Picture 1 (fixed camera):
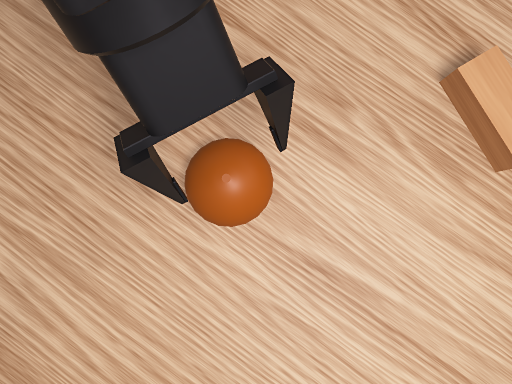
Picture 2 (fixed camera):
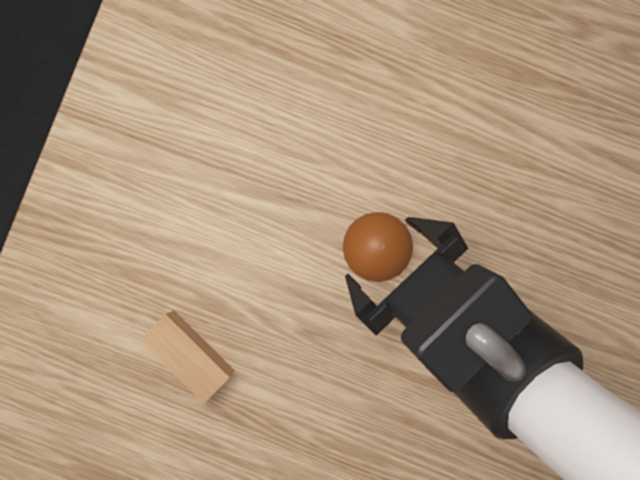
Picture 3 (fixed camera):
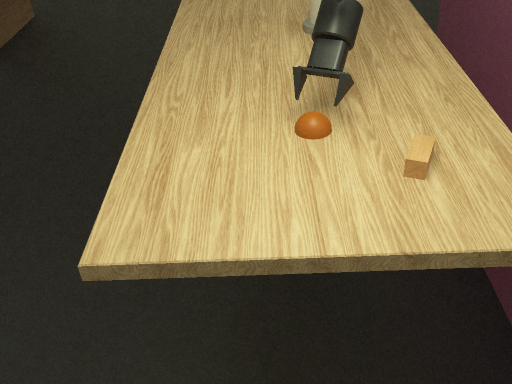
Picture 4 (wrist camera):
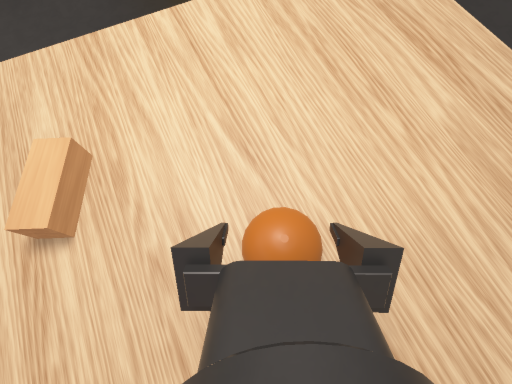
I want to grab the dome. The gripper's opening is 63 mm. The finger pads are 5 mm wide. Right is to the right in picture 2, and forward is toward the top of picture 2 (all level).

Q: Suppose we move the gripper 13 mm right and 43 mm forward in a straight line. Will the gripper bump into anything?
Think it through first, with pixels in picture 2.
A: Path of the gripper's tip: (377, 247) to (393, 195)
Height above the table: 54 mm to 54 mm
Nothing is in the way.
Answer: No.
